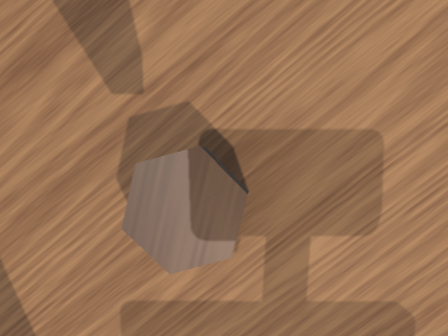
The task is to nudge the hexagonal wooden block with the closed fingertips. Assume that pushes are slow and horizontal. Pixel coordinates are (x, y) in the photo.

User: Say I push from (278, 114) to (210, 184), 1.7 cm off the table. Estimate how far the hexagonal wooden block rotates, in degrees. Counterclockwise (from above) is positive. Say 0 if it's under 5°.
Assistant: 0
